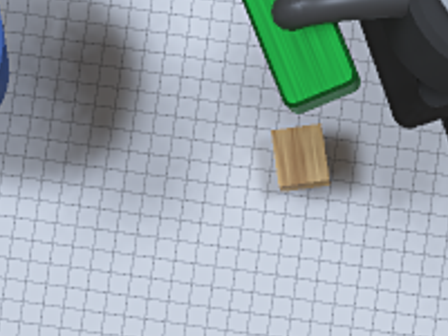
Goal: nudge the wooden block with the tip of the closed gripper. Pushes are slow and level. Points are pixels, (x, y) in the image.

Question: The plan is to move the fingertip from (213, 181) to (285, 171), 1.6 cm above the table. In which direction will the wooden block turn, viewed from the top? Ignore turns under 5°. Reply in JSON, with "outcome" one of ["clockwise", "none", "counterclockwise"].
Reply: {"outcome": "counterclockwise"}
